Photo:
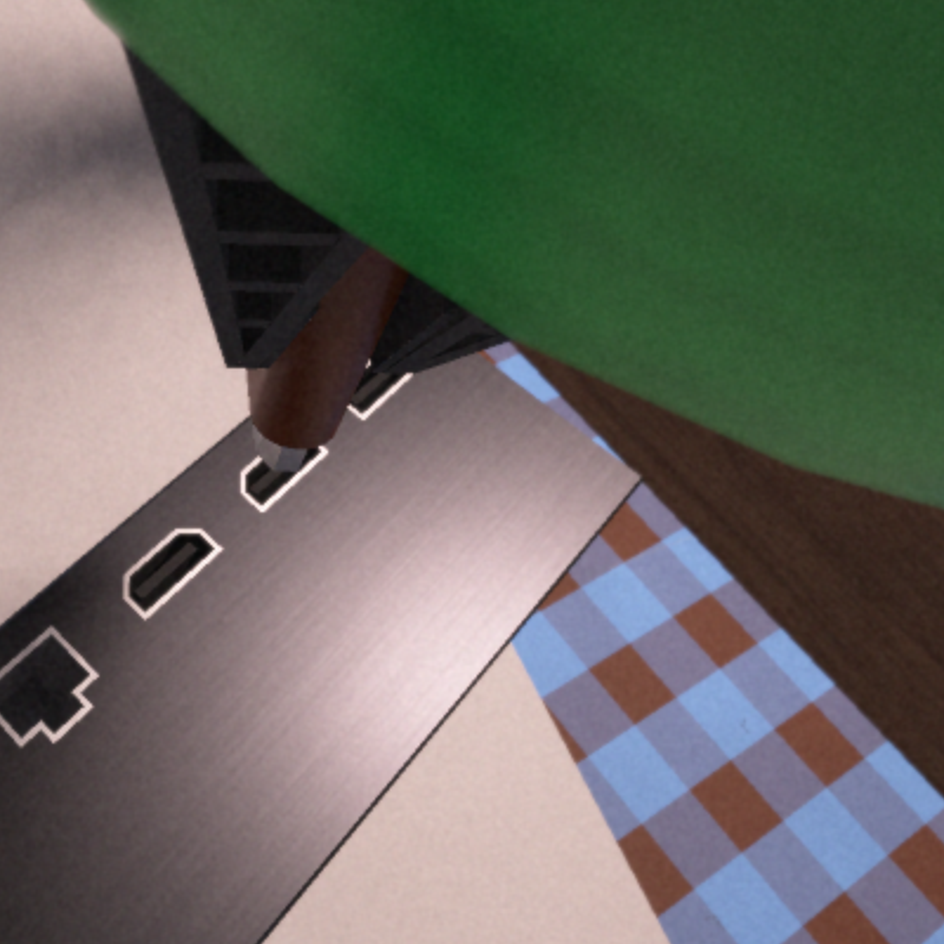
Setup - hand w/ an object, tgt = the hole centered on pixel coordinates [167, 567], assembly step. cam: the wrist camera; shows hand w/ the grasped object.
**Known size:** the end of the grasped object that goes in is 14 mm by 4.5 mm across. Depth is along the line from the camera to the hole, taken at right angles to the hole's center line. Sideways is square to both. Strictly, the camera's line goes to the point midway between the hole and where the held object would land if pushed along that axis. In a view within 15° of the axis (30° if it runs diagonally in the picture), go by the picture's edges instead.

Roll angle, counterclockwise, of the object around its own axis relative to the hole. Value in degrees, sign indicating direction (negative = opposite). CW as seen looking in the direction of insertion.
43.4

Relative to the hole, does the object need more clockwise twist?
Yes.

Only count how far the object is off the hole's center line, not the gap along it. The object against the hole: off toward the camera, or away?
away

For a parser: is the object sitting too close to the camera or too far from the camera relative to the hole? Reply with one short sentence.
It is too far from the camera.
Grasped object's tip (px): x=271, y=419
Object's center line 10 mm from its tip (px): x=290, y=369
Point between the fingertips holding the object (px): x=317, y=287
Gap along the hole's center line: 2.57 cm
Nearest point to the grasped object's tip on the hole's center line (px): x=225, y=469
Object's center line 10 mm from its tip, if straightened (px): x=302, y=370
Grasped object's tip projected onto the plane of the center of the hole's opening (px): x=209, y=522
